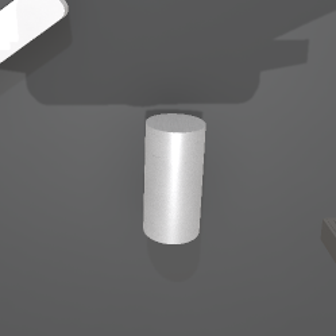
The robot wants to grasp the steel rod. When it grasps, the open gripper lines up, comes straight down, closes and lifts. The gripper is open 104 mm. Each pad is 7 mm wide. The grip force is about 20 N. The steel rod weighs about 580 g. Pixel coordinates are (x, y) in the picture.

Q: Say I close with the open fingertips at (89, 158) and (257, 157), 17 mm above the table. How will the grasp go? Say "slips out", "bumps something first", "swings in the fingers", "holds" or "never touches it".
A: holds
